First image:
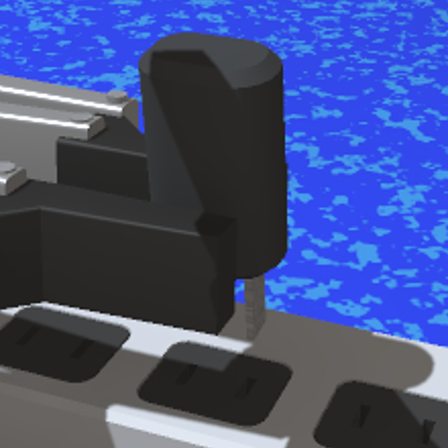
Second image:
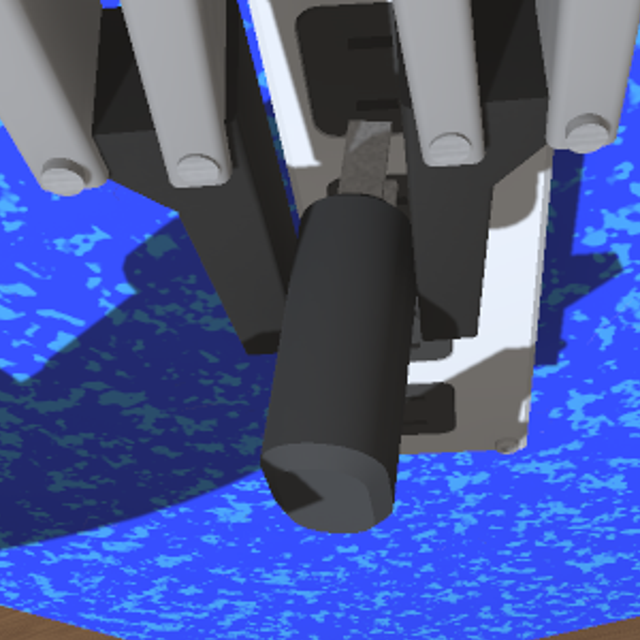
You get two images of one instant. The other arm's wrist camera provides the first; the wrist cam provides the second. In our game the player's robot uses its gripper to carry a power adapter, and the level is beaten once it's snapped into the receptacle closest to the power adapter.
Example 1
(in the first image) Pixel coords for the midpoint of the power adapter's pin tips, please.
[226, 324]

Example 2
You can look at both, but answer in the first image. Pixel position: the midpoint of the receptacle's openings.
[216, 381]

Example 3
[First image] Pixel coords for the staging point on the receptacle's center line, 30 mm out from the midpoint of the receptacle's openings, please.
[216, 248]

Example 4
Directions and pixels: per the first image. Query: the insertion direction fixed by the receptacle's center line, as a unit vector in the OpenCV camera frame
[-0.03, 0.94, 0.34]

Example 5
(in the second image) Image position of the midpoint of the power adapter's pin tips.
[374, 153]

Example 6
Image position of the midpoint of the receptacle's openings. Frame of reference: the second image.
[373, 74]

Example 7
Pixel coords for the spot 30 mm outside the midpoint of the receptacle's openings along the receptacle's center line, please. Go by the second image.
[375, 229]

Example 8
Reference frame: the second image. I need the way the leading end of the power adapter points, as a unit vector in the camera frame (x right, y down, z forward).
[0.09, -0.91, 0.41]

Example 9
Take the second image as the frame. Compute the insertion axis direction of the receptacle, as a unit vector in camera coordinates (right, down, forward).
[-0.03, -0.91, 0.41]

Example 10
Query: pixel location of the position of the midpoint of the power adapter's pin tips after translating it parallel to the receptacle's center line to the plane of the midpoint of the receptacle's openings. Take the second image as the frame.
[373, 85]

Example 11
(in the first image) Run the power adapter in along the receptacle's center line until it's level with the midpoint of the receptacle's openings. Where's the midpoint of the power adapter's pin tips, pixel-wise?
[225, 383]

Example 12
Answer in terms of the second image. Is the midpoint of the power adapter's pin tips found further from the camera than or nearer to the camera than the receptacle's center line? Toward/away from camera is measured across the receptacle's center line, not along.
further

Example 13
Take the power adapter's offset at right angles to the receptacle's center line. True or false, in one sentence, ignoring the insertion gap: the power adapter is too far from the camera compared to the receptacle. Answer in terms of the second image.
True, it is too far from the camera.

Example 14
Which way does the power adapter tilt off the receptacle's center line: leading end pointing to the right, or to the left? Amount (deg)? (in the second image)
7° right

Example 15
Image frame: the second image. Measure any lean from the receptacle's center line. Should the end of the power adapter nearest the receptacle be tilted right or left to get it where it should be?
left

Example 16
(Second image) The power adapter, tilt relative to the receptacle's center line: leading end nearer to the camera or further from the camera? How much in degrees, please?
0°

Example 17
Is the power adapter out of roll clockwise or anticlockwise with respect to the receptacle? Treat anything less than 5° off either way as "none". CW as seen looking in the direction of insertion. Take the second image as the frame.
none
